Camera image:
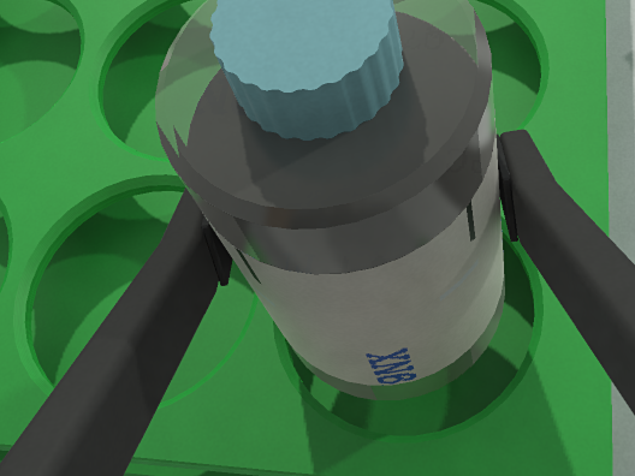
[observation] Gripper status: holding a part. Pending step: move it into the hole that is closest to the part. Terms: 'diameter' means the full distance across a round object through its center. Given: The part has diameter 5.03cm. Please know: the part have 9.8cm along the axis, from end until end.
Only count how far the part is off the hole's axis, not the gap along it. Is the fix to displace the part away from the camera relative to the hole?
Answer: No
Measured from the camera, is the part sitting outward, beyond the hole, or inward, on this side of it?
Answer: Outward
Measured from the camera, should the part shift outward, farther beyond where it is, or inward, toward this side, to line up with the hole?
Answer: Inward
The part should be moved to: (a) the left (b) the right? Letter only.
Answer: b
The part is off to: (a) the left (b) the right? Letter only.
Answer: a
